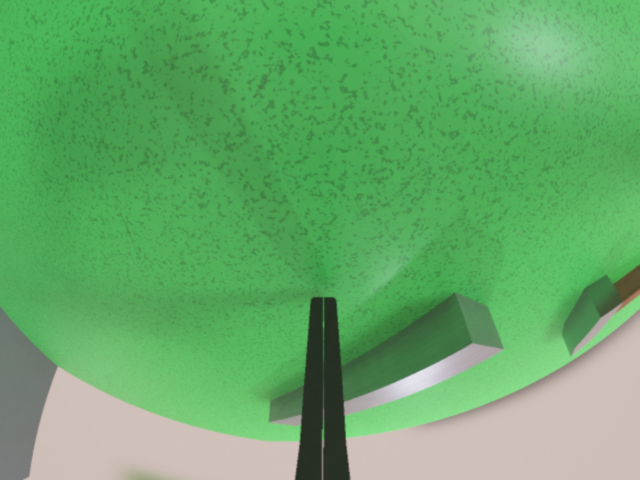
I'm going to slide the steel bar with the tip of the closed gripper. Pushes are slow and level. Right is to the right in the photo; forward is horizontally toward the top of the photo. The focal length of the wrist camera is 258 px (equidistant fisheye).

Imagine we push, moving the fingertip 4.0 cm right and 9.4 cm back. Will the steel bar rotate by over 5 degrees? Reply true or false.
true
